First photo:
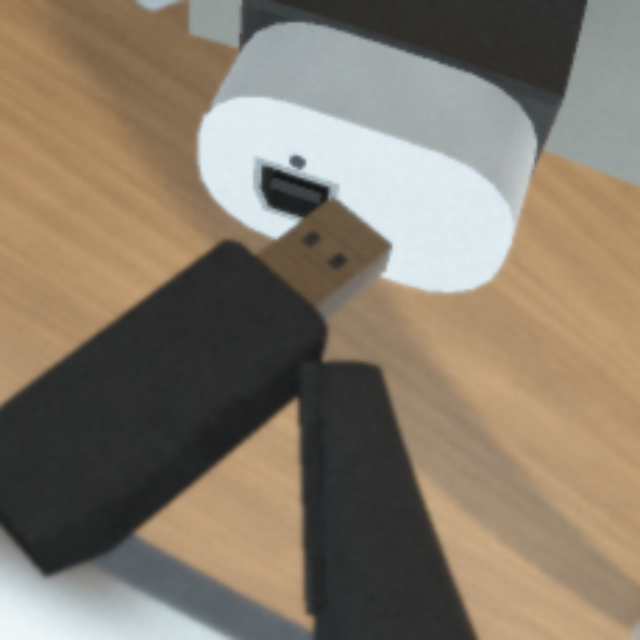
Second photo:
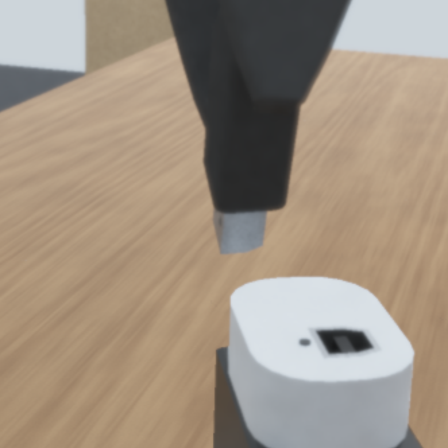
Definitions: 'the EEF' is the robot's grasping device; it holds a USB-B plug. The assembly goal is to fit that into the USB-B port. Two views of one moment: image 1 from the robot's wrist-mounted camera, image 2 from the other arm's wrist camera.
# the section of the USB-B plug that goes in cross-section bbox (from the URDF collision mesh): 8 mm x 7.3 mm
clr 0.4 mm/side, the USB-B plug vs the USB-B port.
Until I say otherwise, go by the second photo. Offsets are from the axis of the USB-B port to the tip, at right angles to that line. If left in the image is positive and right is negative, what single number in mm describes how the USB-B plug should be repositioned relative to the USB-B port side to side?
-18.6 mm
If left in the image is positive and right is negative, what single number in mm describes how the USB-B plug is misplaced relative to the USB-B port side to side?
+18.6 mm
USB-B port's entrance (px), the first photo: (293, 195)
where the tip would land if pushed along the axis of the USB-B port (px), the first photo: (400, 139)
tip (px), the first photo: (359, 241)
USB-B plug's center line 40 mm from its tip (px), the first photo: (44, 489)
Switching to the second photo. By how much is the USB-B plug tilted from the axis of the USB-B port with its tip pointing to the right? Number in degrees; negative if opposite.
-4
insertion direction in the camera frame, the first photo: [0.39, -0.81, 0.45]
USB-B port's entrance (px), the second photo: (345, 341)
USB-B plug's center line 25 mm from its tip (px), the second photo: (250, 120)
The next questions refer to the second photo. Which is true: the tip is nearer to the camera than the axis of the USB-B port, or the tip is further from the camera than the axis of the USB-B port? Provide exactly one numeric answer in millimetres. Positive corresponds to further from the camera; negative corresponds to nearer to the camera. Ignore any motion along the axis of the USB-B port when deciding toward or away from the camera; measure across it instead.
6.6
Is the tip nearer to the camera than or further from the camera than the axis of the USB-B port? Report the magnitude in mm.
further, 6.6 mm
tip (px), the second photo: (237, 236)
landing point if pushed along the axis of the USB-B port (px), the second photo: (235, 316)
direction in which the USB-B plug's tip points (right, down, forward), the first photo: [0.74, -0.57, 0.35]
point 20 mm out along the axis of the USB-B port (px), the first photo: (233, 325)
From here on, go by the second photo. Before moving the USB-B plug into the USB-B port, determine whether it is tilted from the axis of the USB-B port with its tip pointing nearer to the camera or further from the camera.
further
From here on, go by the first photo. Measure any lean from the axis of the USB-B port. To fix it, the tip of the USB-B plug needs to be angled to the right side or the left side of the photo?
It needs to be angled to the left side.
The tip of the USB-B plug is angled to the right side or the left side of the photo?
It is angled to the right side.
